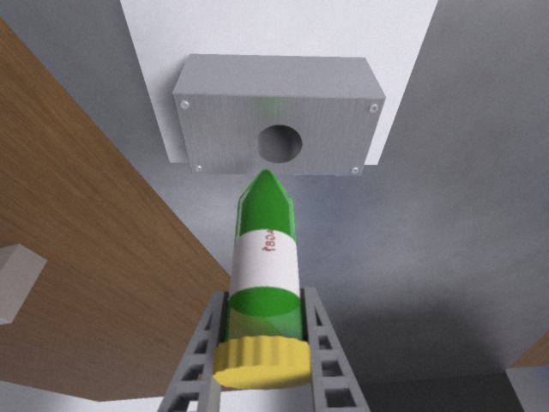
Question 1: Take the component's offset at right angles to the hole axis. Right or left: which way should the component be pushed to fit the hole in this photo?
It should be pushed to the right.
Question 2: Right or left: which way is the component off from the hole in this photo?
It's off to the left.
